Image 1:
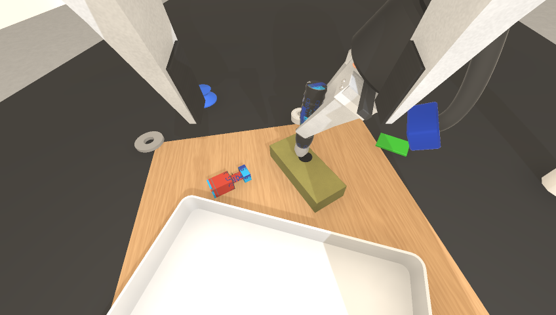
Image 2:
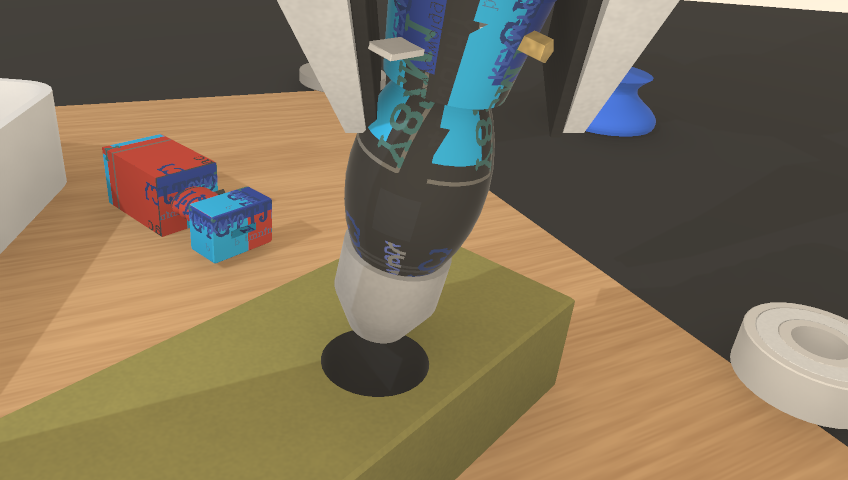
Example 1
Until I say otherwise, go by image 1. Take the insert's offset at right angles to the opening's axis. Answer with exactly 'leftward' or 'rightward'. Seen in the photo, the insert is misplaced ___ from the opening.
leftward

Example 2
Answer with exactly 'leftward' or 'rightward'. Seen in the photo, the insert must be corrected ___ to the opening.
rightward

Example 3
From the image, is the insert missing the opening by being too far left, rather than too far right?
Yes

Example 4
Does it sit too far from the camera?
Yes.

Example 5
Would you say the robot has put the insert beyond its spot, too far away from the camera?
Yes

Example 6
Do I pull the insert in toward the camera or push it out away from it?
Pull it in toward the camera, 1 mm.

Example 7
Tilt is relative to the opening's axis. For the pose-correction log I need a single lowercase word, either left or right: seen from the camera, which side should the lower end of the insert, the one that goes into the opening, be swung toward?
right

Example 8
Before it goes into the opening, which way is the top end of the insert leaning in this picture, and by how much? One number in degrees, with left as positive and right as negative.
-7°

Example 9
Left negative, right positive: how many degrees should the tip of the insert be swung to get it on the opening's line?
7°

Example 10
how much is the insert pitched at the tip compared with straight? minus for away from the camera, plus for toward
+7°
